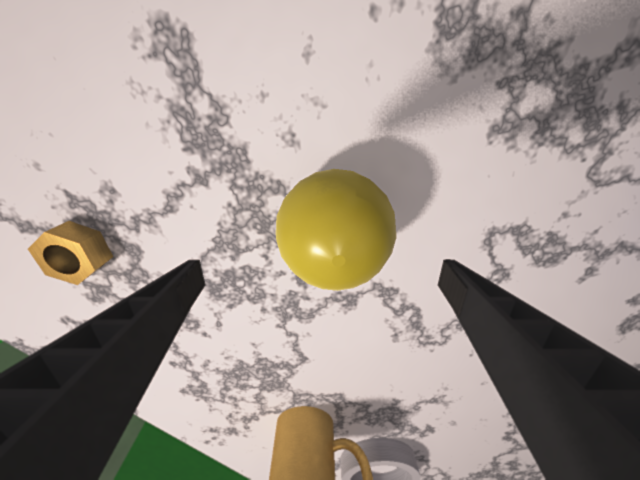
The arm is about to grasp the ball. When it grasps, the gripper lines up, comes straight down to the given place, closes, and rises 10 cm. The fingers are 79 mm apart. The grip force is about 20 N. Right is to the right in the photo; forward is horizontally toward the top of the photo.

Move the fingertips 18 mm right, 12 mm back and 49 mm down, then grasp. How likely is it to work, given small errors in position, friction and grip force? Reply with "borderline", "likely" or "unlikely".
unlikely

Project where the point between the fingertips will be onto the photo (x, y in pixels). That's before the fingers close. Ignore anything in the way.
[356, 238]

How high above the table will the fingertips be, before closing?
61 mm

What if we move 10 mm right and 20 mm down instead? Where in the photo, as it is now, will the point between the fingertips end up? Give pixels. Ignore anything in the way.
[345, 244]

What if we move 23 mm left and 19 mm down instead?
[264, 246]

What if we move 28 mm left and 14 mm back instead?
[243, 304]
